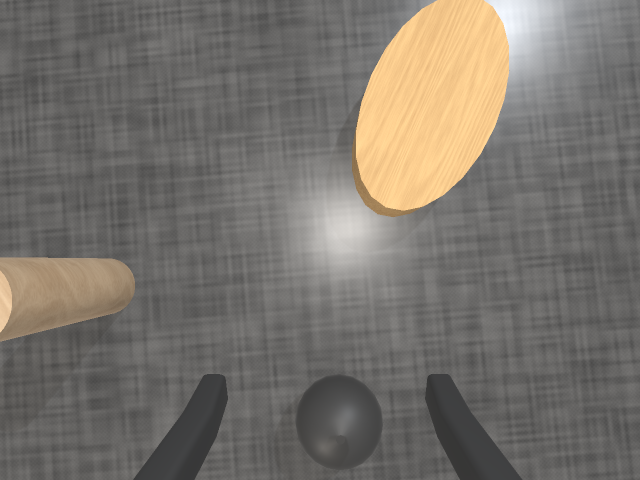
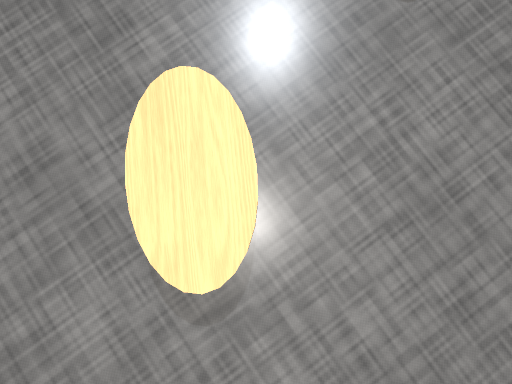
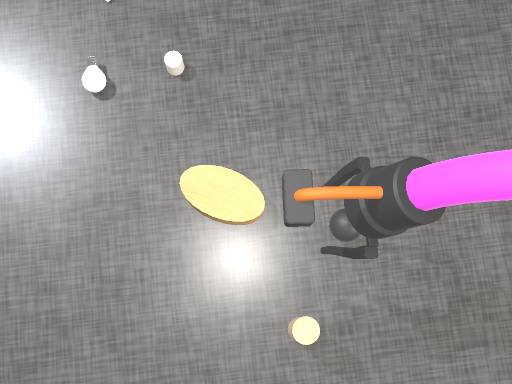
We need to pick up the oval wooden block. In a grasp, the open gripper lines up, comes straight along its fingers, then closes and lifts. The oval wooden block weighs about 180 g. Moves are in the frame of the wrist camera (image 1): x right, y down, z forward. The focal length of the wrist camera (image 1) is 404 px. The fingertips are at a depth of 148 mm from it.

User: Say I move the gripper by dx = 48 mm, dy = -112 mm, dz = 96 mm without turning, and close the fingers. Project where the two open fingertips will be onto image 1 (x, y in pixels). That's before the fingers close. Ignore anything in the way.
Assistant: [343, 144] and [464, 143]

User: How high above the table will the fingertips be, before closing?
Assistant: 28 mm

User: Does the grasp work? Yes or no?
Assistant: No

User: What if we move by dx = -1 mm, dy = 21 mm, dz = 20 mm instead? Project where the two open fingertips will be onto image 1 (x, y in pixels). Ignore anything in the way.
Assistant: [236, 422] and [412, 422]

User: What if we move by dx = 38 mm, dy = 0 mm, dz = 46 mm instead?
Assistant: [327, 353] and [479, 353]
